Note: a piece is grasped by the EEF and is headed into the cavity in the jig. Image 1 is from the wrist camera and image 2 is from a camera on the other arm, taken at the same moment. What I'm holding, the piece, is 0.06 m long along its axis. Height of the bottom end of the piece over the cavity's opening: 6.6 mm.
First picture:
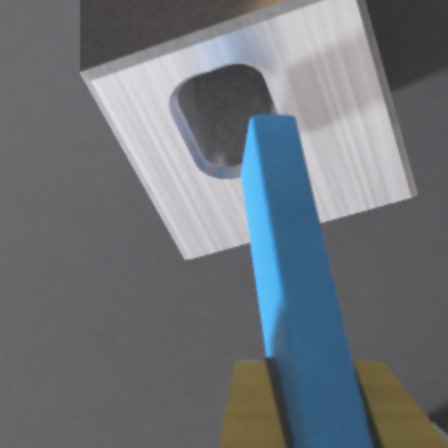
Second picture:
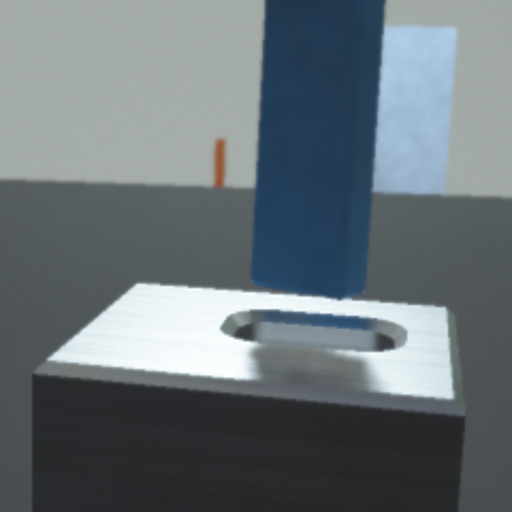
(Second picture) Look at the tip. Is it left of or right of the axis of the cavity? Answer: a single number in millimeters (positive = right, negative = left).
-1
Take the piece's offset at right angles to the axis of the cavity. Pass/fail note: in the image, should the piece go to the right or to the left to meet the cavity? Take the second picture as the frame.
To the right
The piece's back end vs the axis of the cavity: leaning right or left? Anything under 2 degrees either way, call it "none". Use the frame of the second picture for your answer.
none
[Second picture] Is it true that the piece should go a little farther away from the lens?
Yes
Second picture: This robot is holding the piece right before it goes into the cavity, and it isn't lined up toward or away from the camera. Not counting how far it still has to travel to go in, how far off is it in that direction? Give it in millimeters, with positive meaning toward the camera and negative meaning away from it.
+4 mm
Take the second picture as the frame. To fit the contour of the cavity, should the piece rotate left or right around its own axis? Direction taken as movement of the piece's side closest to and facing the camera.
Right
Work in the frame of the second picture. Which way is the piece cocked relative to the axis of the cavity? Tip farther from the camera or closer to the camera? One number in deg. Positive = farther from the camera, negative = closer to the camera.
-2
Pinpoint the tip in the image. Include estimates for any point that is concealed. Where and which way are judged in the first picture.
x=267, y=145
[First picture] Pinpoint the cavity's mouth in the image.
x=233, y=124
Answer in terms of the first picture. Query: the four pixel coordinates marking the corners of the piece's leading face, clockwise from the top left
x=254, y=114, x=290, y=115, x=278, y=174, x=244, y=173
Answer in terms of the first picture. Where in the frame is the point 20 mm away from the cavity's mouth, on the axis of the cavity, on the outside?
x=251, y=209
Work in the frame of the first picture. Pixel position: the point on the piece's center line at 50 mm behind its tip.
x=320, y=433
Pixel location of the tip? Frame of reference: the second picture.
x=306, y=290
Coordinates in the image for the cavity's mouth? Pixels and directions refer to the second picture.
x=313, y=329
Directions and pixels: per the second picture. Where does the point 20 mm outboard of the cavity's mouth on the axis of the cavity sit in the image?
x=320, y=188
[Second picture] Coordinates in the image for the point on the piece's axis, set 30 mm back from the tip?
x=320, y=66
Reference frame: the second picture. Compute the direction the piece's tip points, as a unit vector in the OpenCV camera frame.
[-0.04, 0.99, 0.15]
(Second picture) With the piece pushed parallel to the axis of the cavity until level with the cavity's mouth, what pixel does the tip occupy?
x=304, y=337
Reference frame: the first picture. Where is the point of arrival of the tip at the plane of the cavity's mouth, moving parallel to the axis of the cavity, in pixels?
x=260, y=118
